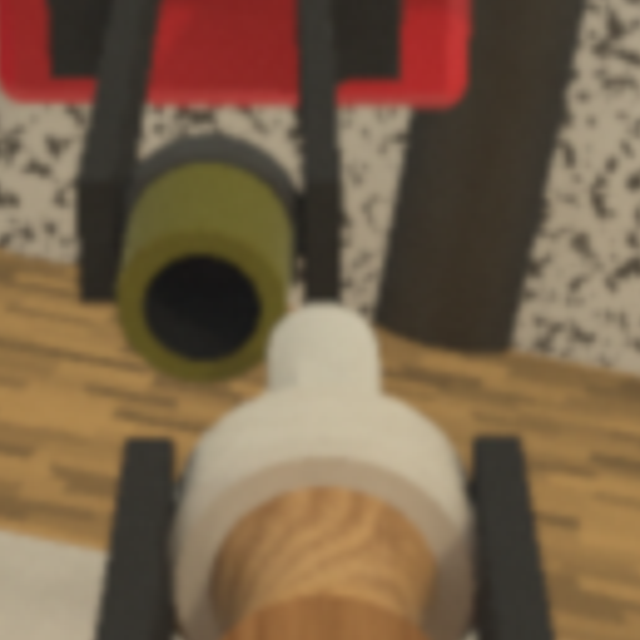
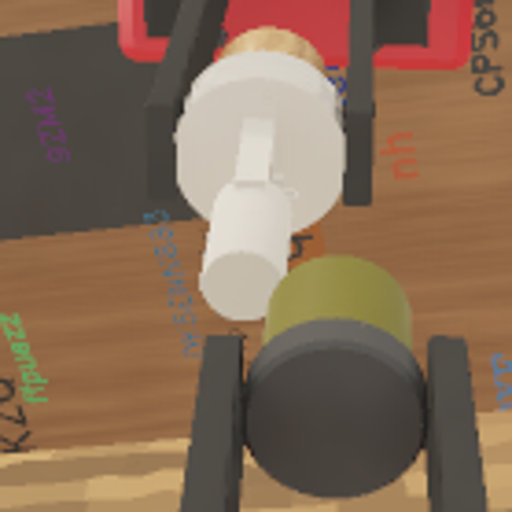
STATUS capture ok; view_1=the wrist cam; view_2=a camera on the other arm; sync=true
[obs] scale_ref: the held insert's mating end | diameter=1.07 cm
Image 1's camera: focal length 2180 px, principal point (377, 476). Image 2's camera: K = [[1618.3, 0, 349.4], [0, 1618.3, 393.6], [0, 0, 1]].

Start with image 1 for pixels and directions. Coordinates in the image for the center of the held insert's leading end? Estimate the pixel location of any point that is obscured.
(323, 353)

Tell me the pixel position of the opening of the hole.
(202, 308)

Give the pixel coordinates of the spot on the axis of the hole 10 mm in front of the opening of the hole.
(197, 351)

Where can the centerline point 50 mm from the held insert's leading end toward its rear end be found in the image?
(324, 607)

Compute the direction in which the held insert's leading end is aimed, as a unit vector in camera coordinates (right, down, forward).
[-0.02, -0.44, 0.90]

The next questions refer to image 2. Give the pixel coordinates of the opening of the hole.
(338, 318)

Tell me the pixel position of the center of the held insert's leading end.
(242, 286)

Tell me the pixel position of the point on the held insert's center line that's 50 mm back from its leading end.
(265, 119)

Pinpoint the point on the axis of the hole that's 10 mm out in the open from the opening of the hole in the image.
(340, 280)

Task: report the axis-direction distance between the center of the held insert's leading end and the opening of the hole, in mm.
9.0 mm

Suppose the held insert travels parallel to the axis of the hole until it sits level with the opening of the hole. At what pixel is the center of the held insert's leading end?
(237, 321)

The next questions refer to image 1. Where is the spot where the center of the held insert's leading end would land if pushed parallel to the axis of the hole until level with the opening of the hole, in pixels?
(322, 314)

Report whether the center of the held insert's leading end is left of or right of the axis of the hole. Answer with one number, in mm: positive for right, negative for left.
12.2

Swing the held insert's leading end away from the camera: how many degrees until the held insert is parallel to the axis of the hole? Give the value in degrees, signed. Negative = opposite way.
-3
